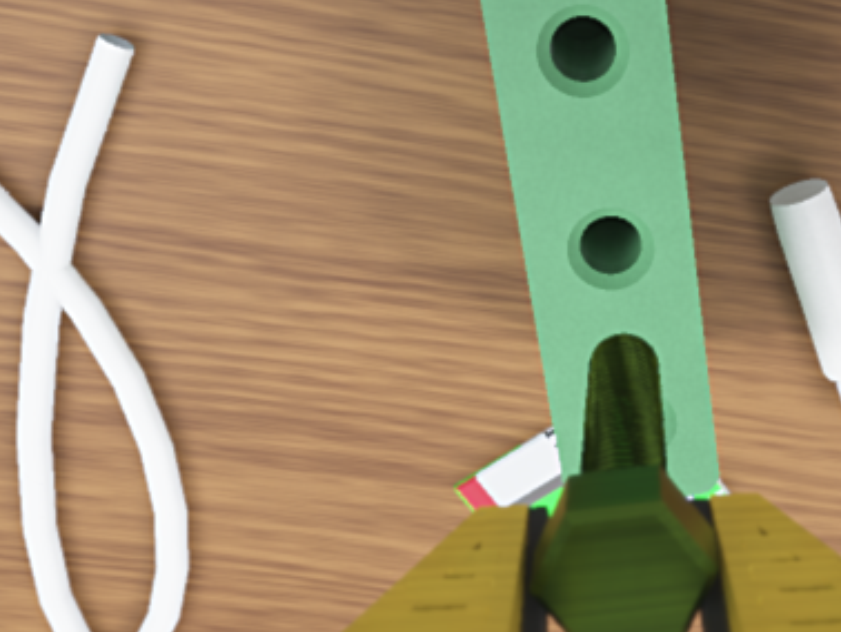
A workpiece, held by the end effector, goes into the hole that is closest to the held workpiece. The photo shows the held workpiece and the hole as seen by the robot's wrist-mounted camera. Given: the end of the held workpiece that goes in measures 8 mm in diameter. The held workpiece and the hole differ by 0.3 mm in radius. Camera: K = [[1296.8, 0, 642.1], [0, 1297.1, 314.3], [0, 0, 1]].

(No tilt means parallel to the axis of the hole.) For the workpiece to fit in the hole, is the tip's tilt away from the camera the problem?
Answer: Yes
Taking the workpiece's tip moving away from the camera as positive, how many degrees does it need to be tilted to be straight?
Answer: -6°
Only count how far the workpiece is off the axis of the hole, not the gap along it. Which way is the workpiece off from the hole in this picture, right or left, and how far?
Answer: Right, 0.7 mm
